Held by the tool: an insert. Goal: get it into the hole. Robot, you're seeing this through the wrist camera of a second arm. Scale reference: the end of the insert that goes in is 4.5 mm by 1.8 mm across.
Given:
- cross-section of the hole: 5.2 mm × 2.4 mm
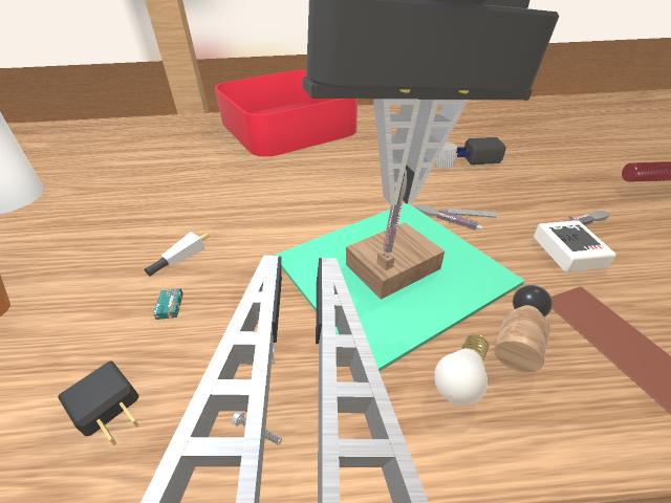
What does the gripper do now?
Swing the insert's upper end 5 degrees left and 5 degrees to the near side, pivoting on its leading end. Twist it 30 degrees counterclockwise, as seen from its upper end. Then push it straight in.
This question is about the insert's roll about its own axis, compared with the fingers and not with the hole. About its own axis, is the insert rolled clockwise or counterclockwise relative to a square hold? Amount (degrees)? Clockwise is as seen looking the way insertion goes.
Hard to tell from this view: probably between 33 degrees clockwise and 28 degrees counterclockwise. A closer look or another angle would help.
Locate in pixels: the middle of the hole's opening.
(386, 255)
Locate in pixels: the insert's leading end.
(385, 254)
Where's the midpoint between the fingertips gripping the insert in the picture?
(398, 199)
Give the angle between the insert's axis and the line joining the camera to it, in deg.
55 degrees
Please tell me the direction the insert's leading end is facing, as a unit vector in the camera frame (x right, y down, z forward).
[-0.08, 0.80, 0.60]
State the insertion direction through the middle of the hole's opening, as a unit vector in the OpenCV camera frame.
[0.03, 0.76, 0.65]
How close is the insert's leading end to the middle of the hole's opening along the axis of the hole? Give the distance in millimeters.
0.3 mm
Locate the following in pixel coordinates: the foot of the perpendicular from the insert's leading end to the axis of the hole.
(386, 255)
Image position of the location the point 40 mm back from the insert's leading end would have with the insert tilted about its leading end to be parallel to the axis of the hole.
(390, 208)
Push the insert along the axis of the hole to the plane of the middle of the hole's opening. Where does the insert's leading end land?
(385, 255)
